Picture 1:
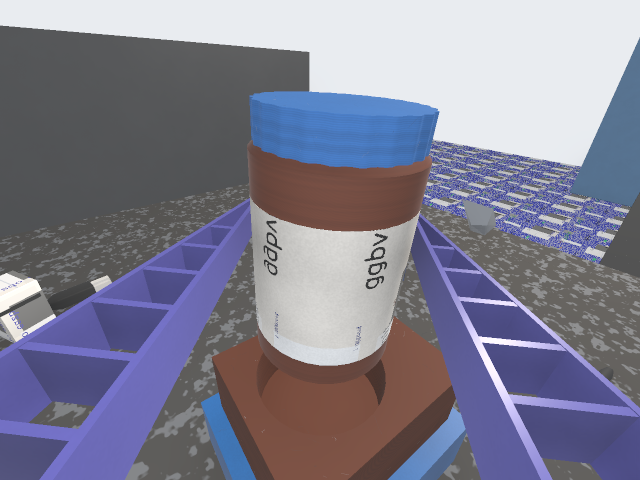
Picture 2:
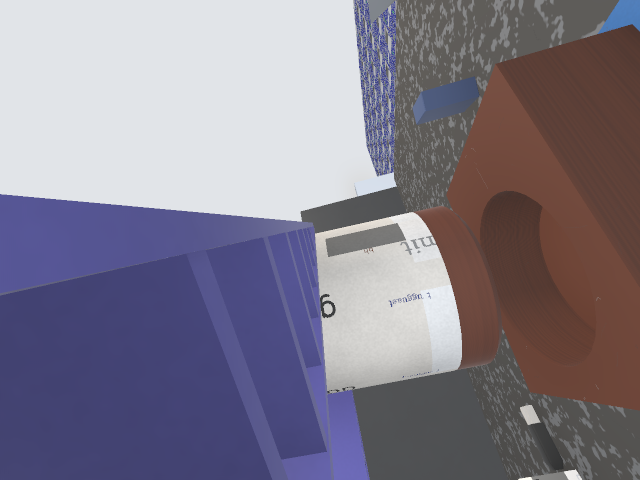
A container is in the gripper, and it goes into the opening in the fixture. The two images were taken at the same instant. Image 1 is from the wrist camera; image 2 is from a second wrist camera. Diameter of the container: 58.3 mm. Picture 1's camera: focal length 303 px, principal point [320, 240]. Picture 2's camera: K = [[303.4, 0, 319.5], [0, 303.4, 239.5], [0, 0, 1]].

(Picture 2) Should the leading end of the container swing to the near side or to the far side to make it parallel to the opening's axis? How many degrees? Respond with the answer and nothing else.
near side, 2 degrees

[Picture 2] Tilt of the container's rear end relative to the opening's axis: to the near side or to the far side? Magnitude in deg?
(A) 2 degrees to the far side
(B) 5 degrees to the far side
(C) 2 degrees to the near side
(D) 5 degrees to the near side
C

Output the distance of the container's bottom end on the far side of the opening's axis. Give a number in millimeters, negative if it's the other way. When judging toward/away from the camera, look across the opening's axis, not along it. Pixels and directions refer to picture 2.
6.1

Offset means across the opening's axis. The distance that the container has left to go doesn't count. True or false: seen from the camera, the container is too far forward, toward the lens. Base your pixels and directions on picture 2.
False
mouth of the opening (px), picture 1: [321, 368]
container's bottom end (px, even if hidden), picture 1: [322, 328]
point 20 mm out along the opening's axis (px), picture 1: [322, 338]
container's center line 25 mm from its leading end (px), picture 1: [326, 286]
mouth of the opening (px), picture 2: [522, 275]
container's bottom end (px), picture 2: [460, 280]
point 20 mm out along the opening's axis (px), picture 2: [464, 288]
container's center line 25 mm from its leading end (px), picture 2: [394, 294]
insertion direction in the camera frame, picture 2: [0.97, -0.24, -0.09]
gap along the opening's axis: 18.8 mm
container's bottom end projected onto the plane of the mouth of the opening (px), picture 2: [511, 269]
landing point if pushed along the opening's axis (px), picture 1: [320, 357]
